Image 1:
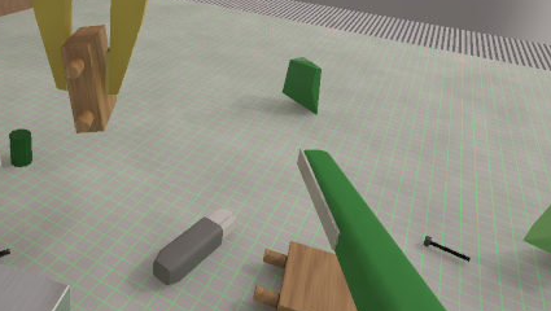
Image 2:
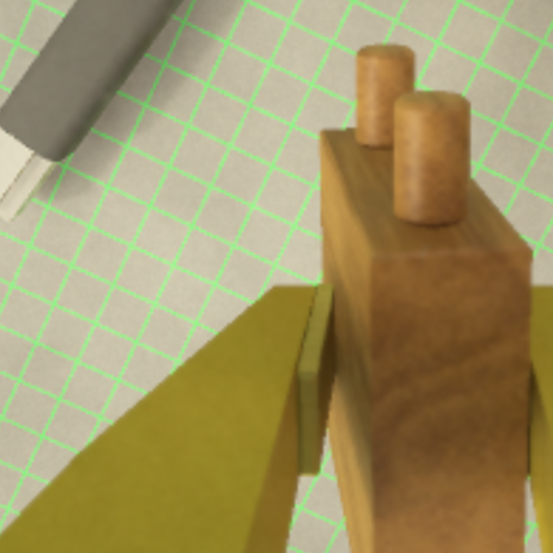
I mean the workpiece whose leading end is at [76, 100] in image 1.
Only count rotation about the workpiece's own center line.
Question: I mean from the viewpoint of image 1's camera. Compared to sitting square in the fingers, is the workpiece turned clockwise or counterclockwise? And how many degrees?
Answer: counterclockwise, 10.6°

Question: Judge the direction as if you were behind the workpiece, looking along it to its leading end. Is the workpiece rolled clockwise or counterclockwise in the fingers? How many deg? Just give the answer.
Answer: clockwise, 10.6°

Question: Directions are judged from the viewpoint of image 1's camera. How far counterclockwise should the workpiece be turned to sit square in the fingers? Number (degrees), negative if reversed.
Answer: -10.6
